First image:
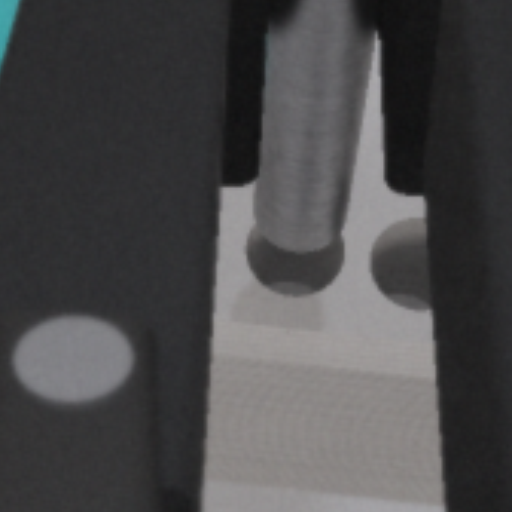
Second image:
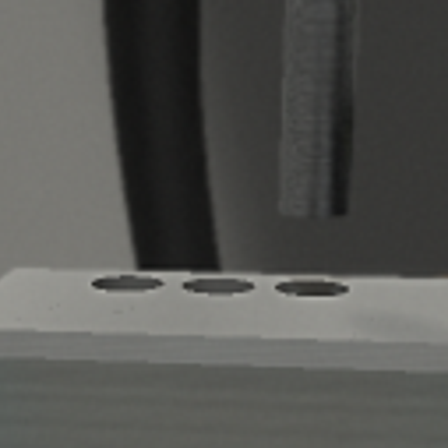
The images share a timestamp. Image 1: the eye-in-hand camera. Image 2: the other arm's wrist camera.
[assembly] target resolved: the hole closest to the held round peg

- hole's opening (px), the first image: (295, 249)
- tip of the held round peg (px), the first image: (300, 207)
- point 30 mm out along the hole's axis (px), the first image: (315, 76)
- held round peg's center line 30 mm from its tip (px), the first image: (322, 17)
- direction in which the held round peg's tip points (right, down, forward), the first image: [-0.05, 0.51, 0.86]
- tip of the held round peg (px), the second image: (314, 212)
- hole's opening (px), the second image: (311, 288)
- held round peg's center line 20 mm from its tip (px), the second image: (321, 15)
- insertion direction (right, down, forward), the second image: [0.00, 0.96, 0.28]
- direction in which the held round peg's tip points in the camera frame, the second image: [0.00, 0.96, 0.28]
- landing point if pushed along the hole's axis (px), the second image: (311, 288)
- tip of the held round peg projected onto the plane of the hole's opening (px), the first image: (295, 249)
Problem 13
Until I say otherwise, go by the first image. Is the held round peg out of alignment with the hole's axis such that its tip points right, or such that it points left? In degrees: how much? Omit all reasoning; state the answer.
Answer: 0°
